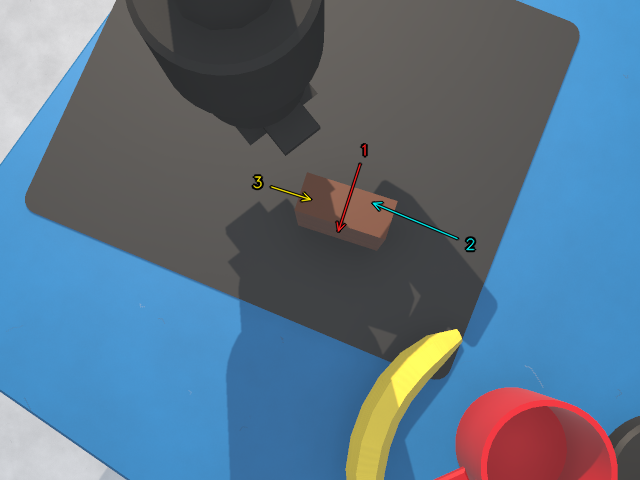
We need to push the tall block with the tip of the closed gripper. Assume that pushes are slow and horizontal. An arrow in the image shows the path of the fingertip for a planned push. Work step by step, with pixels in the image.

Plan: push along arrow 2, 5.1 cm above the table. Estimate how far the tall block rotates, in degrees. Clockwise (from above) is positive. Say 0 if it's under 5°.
Center of mass: [344, 214]
Path: [457, 238] to [373, 203]
Looking along the push, its line passes 1.1 cm right of the center of mass.
Pushing on the right turns it counterclockwise.
Answer: -13
